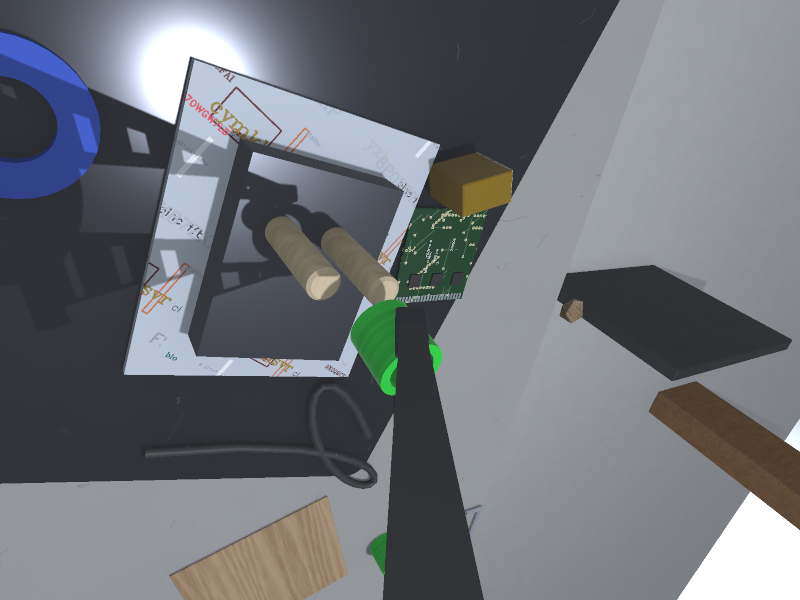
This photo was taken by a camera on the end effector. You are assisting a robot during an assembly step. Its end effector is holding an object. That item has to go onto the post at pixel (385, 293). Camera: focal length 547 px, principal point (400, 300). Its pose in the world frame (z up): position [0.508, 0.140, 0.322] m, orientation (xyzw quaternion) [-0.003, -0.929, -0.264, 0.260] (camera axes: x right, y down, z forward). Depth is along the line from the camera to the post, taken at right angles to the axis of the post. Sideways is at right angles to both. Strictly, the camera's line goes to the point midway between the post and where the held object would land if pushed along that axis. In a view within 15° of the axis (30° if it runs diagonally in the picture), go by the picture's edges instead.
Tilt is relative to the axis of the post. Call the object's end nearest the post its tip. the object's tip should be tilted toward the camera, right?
no
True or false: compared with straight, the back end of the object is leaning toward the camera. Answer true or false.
false
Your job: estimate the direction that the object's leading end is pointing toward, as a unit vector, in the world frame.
[0.04, -0.18, -0.98]
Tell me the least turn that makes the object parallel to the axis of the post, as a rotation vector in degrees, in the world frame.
[11, 2, 0]
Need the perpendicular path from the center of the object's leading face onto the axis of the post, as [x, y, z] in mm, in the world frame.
[-8.7, -3.3, 0.0]
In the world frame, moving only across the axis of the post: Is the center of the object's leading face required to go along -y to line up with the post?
Yes
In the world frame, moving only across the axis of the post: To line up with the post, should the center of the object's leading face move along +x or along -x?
-x
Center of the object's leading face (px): (379, 324)
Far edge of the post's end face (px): (392, 300)
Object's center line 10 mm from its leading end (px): (394, 344)
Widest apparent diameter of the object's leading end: 66 px
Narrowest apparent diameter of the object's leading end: 39 px
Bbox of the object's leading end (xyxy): [350, 298, 408, 348]
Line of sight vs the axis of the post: 42°
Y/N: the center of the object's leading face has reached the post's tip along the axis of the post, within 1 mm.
No
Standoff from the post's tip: 13.4 mm
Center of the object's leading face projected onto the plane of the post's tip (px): (362, 304)
